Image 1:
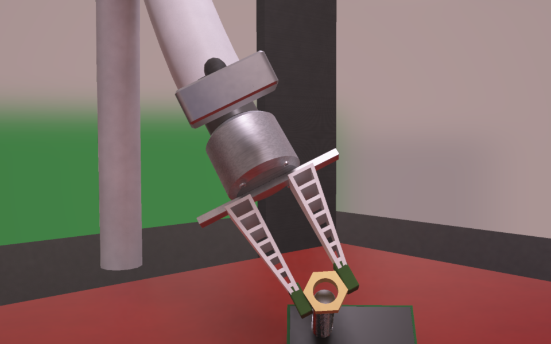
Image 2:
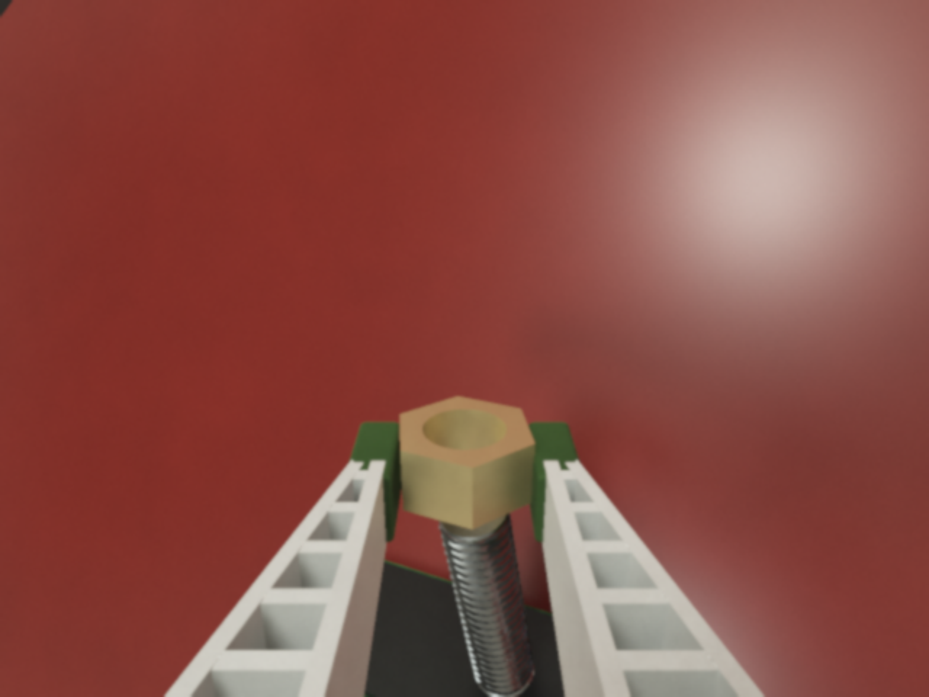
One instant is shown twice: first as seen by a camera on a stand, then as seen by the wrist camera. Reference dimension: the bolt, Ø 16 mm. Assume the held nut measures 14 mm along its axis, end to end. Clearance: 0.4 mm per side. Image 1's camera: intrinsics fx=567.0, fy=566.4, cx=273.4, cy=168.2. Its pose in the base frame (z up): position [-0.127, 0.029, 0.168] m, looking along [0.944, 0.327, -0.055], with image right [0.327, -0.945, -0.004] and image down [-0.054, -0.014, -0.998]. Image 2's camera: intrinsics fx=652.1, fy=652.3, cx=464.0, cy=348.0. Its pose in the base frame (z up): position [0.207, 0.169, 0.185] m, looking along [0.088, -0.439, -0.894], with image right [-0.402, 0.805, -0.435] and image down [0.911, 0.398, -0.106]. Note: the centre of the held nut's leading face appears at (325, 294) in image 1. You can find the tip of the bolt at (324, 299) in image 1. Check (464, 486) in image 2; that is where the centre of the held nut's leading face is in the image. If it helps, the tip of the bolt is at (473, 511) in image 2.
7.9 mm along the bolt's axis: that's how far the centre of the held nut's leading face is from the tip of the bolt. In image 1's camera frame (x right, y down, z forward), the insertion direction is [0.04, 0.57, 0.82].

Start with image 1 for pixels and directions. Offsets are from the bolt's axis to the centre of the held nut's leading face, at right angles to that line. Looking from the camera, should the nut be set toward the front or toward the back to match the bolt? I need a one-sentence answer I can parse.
It should be set toward the front.
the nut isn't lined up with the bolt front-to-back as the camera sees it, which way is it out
back, away from the camera
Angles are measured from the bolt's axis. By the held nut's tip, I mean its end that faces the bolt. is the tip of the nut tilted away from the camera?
yes
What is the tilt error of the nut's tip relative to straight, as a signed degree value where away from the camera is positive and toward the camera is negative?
+13°
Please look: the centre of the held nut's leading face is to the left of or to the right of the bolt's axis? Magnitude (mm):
Right, 0.4 mm
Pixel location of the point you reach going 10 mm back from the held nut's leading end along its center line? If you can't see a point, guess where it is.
(325, 291)
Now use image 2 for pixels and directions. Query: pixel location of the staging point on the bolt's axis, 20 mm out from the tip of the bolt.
(459, 439)
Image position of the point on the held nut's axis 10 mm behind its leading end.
(464, 444)
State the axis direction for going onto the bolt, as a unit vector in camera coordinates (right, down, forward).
[0.15, 0.84, 0.52]
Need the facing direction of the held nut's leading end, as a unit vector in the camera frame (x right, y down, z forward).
[0.00, 0.93, 0.37]
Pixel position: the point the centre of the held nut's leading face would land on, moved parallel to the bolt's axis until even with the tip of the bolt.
(469, 513)
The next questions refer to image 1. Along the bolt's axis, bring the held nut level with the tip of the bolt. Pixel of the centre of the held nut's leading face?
(325, 298)
